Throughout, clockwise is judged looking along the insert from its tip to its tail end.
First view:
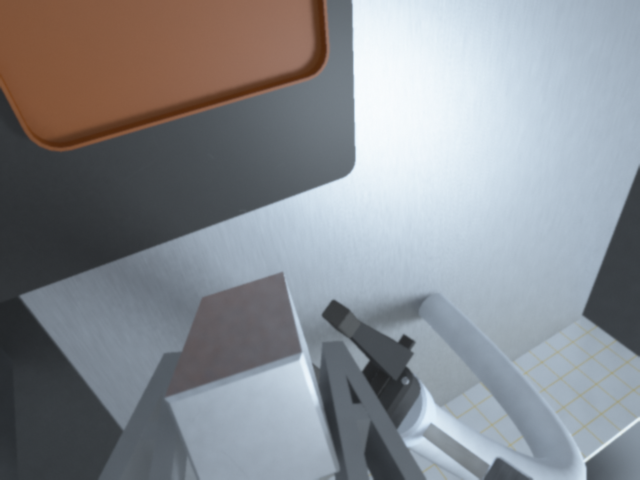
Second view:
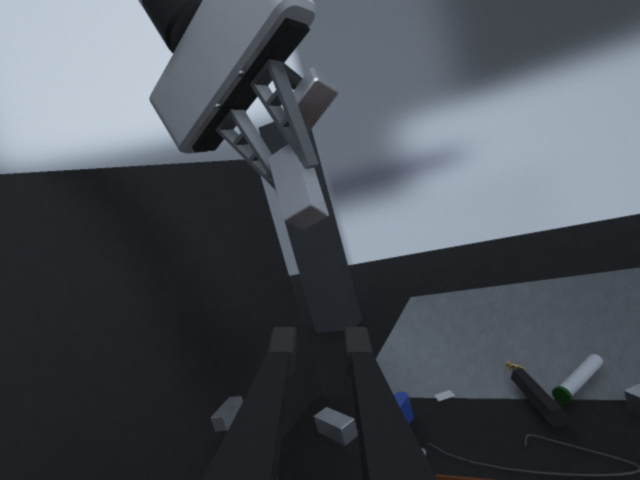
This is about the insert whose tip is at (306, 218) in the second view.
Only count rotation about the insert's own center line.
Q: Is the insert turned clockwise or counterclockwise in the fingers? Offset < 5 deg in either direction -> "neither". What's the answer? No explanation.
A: clockwise

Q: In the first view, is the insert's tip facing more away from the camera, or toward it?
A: away

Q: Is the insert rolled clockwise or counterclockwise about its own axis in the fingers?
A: clockwise
